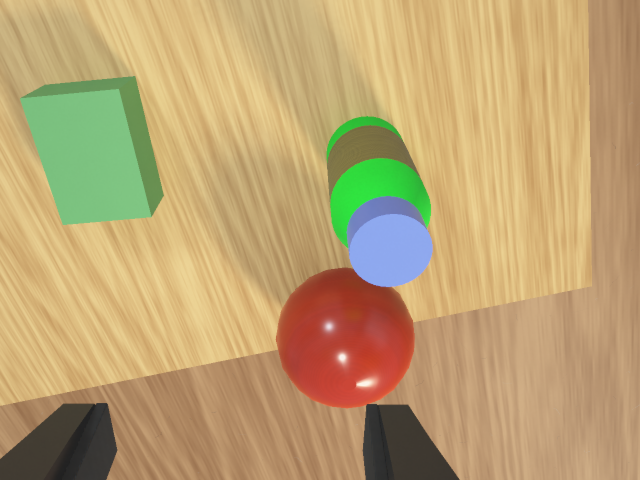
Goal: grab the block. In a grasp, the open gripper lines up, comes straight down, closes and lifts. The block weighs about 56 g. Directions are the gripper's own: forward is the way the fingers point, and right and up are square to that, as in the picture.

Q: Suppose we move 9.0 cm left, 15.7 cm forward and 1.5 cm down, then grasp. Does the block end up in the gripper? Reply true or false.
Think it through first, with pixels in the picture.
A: Open fingertips: (26, 187) and (138, 188)
Their height above the table: 2.0 cm
Way in: a finger hits the block at (138, 179).
Answer: false
